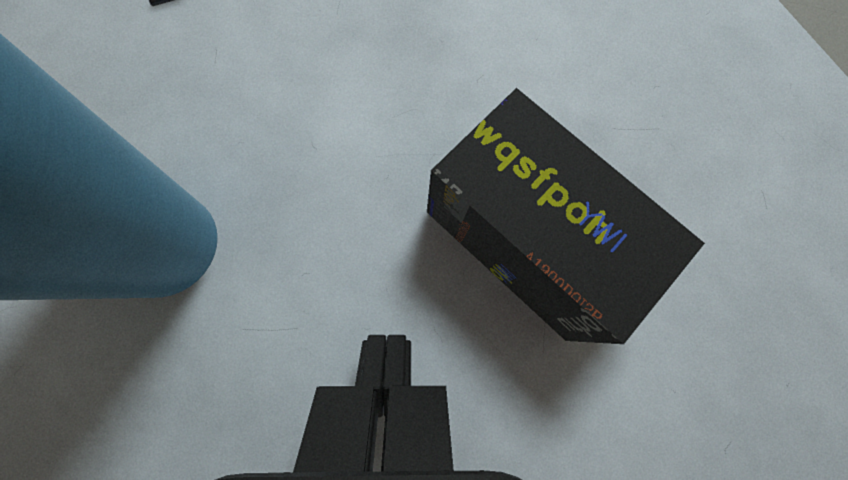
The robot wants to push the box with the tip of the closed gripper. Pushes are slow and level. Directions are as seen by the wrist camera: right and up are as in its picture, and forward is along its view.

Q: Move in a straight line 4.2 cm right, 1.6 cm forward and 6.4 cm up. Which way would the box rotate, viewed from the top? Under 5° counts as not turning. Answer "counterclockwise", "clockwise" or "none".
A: clockwise

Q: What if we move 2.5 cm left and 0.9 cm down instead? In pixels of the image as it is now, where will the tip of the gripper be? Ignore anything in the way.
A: (322, 371)

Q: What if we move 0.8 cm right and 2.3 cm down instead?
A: (408, 408)

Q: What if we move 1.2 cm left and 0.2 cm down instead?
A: (354, 353)
